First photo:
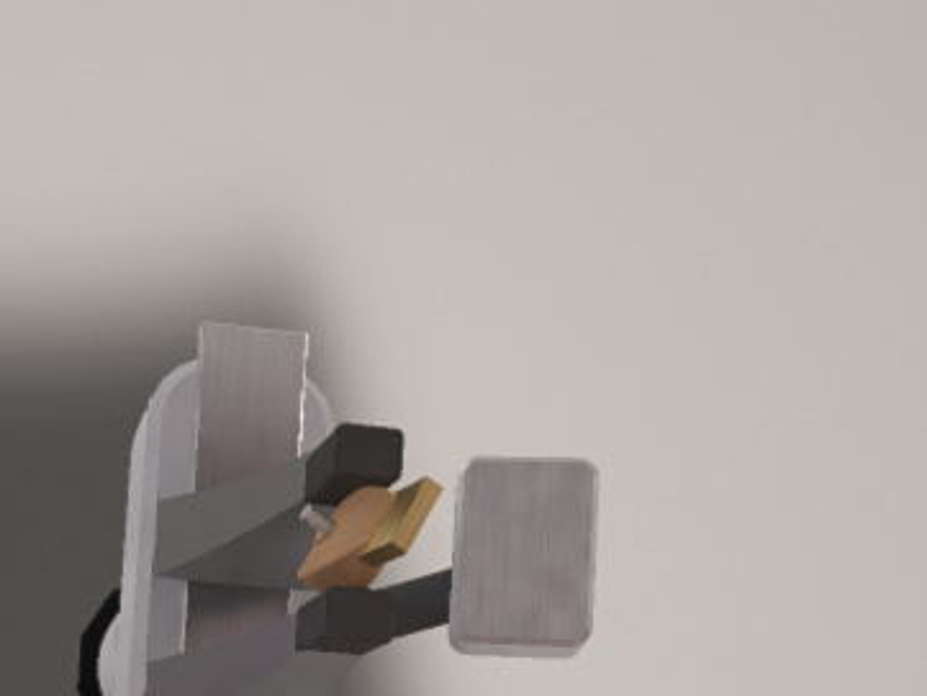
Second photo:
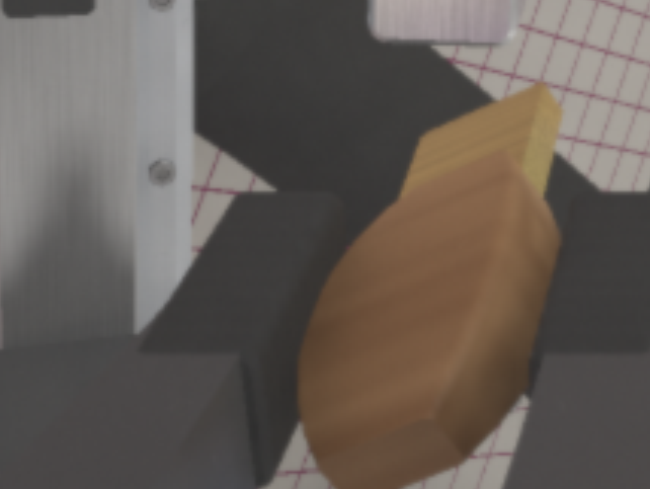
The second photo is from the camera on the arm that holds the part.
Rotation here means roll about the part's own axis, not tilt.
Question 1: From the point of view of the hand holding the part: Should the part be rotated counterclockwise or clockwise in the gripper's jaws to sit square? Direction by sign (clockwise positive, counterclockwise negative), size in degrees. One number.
+27
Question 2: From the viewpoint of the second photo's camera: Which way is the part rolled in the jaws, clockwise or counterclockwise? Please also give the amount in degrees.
counterclockwise, 27°
